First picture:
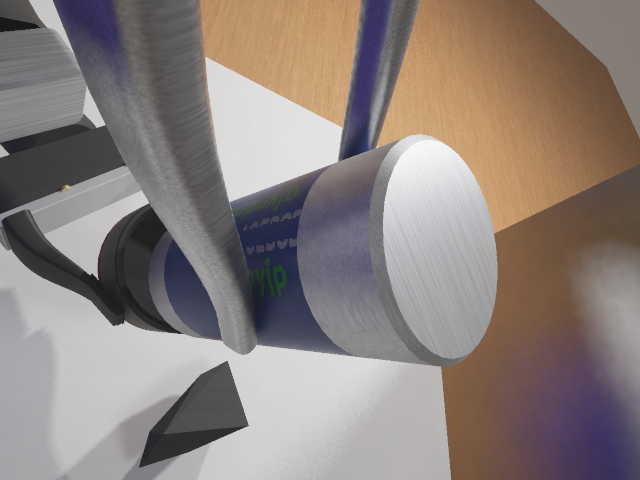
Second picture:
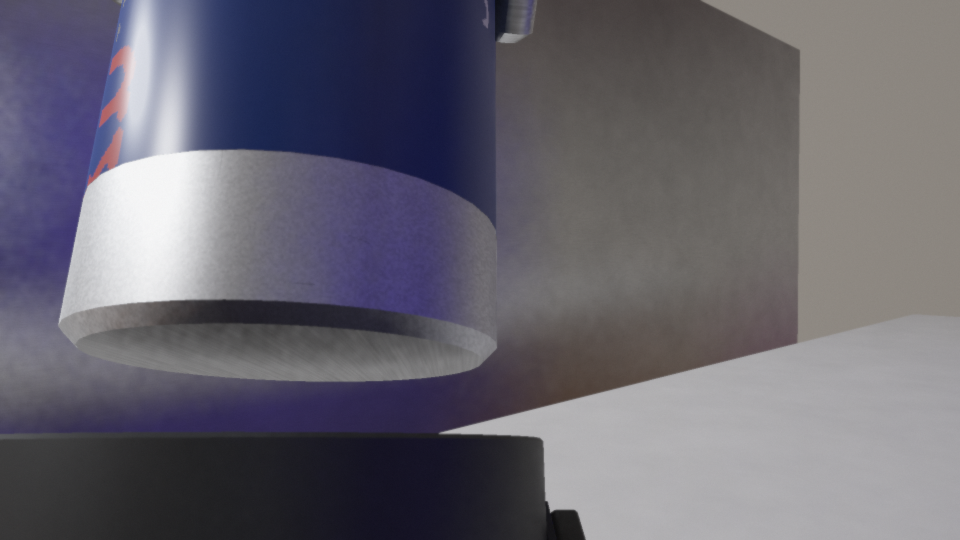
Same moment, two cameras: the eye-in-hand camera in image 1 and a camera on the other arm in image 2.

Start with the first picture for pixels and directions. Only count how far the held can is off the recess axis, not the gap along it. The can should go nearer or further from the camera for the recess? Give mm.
Nearer, 3 mm.

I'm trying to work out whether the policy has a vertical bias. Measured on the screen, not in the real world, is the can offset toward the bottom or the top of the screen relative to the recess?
Bottom

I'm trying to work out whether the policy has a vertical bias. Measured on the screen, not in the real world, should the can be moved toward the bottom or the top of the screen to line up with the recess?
Top

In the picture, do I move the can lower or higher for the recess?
Move it higher in the picture.
